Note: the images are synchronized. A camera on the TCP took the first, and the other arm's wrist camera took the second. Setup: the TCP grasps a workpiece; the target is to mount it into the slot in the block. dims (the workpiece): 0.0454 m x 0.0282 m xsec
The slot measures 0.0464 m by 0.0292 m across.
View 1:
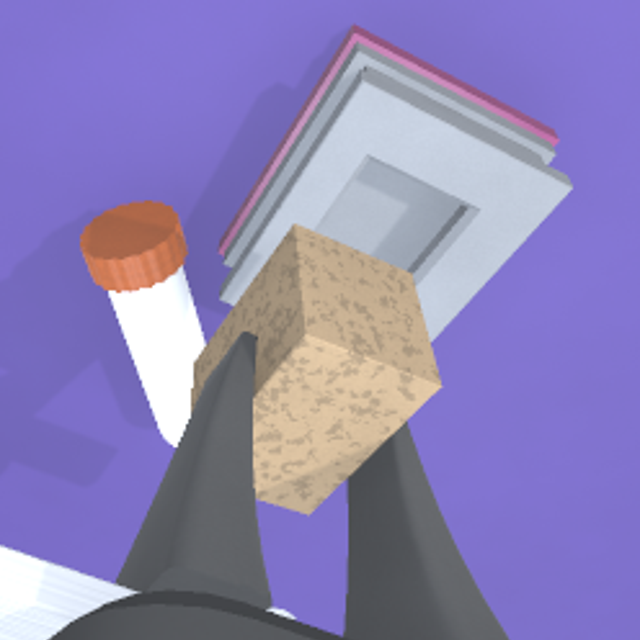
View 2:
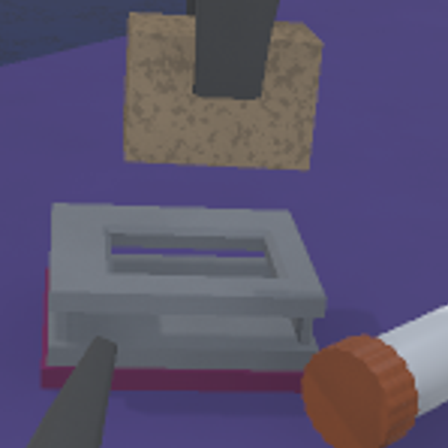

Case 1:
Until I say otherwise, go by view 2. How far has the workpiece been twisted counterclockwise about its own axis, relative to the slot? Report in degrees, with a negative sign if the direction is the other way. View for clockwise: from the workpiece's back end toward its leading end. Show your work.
Across its leading end, its midline runs from (123, 146) to (299, 155)
Matched to the slot, that would run from (123, 147) to (299, 154)
So it's rolled about 2° clockwise
Final answer: -2
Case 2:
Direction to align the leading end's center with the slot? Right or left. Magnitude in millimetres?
2.9 mm left
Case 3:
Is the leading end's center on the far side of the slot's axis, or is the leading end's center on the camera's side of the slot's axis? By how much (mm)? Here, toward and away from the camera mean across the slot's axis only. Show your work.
View 2: leading end at (212, 151), slot at (193, 250)
View 1: leading end at (296, 319), slot at (369, 254)
Let g be the gap along the axis, d the offset away from view 2's camera, and s the offset to the right in view 2
s ≈ 2.9 mm
In view 2 it looks 25.6 mm out along the axis: 0.91 g + 0.42 d = 25.6
In view 1 it looks -17.1 mm across the axis (right is positive): 0.71 d - 0.71 s = -17.1
Solving: g = 37.9 mm, d = -21.2 mm
Final answer: 21.2 mm to the camera's side
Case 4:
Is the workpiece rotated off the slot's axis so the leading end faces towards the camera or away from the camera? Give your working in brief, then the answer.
If it were straight, the workpiece would be seen about 70° from end-on
It's seen about 75° from end-on
Its back end leans 75 - 70 = 5° away from the camera, so its leading end points towards the camera
Final answer: towards
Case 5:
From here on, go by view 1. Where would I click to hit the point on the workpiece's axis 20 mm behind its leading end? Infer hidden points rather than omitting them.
(303, 389)
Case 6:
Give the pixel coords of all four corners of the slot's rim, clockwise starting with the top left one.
(369, 163), (470, 212), (369, 332), (278, 292)
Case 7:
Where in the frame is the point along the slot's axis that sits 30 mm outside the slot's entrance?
(378, 331)
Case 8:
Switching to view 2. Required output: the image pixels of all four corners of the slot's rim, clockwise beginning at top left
(110, 227), (265, 231), (280, 275), (113, 270)
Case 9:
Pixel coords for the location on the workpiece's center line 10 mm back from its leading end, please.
(215, 112)
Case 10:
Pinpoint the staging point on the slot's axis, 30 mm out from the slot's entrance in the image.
(201, 151)
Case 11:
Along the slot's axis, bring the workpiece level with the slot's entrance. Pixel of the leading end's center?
(200, 283)
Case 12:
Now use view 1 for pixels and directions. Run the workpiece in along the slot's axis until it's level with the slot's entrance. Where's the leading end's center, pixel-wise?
(297, 221)
